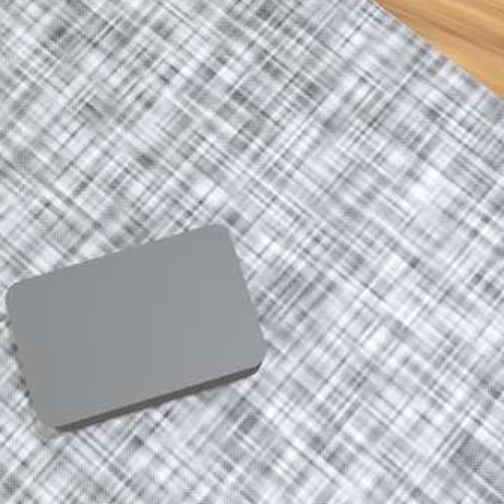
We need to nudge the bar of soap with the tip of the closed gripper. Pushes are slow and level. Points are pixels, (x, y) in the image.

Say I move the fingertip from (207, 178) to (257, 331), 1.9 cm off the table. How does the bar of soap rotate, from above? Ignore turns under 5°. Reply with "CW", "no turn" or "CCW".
CW
